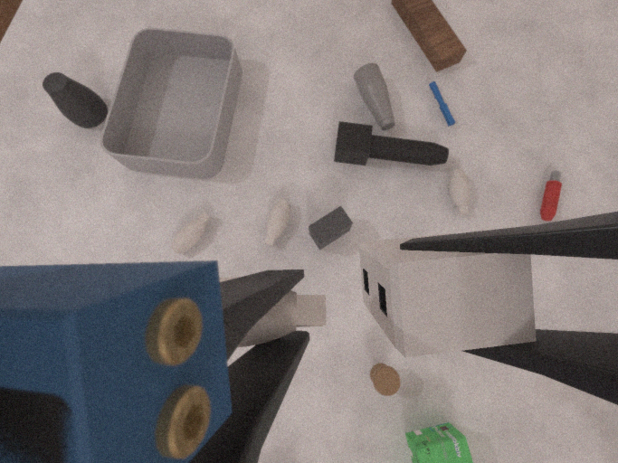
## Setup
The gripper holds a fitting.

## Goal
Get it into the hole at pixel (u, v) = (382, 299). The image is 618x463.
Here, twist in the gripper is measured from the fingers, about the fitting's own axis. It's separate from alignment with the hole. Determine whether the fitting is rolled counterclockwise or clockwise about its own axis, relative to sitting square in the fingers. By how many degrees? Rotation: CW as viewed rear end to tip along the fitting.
counterclockwise, 24°
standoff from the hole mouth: 20 mm

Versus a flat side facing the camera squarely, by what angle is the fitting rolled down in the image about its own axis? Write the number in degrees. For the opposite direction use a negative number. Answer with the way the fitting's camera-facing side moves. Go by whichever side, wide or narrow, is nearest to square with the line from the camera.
-5

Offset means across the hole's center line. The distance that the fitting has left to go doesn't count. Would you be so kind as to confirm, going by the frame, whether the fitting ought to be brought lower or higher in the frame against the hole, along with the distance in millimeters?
Higher, 2 mm

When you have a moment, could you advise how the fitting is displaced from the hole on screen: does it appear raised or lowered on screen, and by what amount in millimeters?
Lowered, 2 mm
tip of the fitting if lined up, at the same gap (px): [321, 305]

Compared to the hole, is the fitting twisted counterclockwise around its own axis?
yes

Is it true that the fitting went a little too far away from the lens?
No
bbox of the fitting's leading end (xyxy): [323, 295, 326, 325]
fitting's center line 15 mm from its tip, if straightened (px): [273, 316]
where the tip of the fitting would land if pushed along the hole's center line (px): [391, 303]

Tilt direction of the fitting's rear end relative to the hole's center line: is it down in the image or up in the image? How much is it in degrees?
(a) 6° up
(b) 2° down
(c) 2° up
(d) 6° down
a

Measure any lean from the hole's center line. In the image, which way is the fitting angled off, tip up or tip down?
Tip down
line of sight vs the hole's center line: 77°
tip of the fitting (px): [324, 310]
